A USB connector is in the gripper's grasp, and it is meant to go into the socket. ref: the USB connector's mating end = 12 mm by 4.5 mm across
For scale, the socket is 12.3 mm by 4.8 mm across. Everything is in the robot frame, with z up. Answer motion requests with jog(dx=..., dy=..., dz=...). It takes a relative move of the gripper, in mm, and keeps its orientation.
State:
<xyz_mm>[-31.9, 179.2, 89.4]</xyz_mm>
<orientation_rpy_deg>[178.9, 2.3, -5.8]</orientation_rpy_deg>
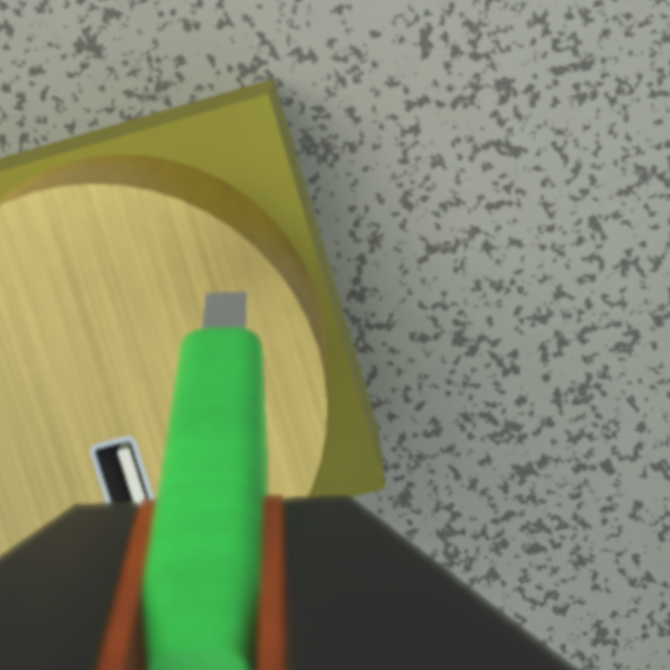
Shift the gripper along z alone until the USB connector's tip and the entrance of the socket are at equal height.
jog(dx=0.0, dy=0.0, dz=-16.1)
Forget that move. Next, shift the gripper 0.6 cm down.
jog(dx=0.0, dy=0.0, dz=-6.0)
